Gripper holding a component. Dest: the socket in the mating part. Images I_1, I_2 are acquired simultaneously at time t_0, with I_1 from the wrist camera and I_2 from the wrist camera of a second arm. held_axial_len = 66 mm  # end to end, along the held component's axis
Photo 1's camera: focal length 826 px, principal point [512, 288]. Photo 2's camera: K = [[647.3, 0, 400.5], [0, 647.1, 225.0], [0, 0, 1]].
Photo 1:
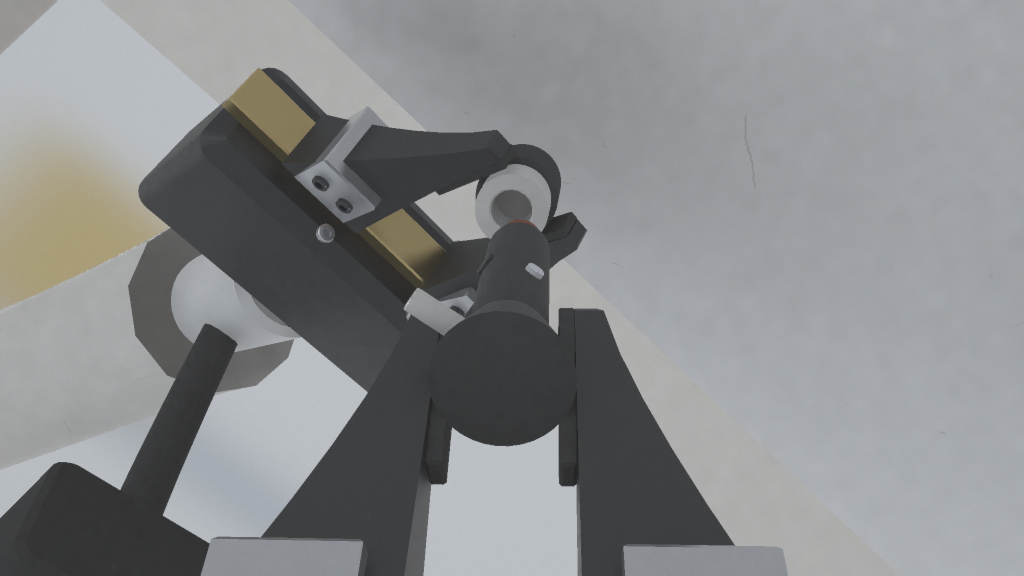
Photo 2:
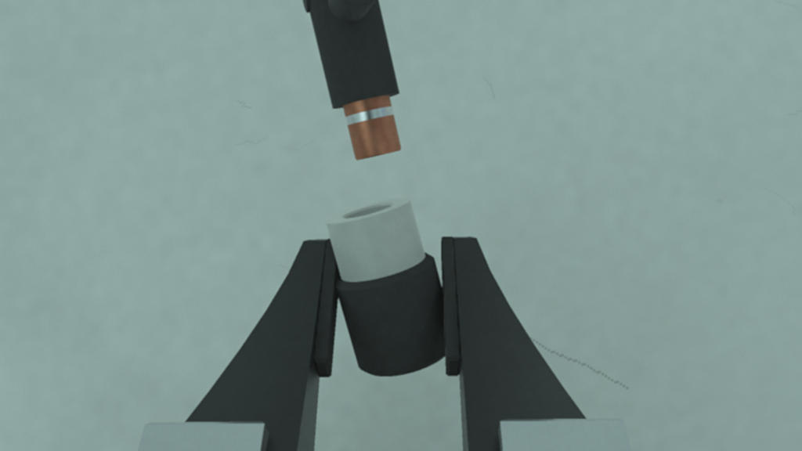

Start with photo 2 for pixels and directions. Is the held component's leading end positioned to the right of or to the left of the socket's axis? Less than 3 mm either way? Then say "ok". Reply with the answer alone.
right
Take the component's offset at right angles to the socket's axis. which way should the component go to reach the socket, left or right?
left
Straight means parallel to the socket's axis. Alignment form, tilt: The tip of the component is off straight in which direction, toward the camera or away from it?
The tip is off straight by 3° toward the camera.
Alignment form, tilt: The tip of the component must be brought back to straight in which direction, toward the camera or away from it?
The tip must be brought back 3° away from the camera.
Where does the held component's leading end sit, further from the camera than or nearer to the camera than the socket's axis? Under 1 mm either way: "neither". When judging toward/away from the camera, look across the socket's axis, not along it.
neither
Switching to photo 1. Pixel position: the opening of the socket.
[511, 210]
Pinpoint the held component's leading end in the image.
[520, 238]
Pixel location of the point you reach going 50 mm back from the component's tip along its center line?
[508, 331]
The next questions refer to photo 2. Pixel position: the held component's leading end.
[378, 155]
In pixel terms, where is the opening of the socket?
[368, 210]
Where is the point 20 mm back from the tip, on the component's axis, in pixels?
[352, 42]
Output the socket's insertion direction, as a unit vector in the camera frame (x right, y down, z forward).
[0.25, 0.95, 0.18]
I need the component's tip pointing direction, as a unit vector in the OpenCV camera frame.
[0.22, 0.97, 0.13]
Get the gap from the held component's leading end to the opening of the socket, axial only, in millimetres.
9.1 mm
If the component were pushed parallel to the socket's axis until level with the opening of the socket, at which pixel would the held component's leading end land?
[391, 204]
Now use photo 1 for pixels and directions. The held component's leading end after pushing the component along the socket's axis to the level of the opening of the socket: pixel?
[524, 226]
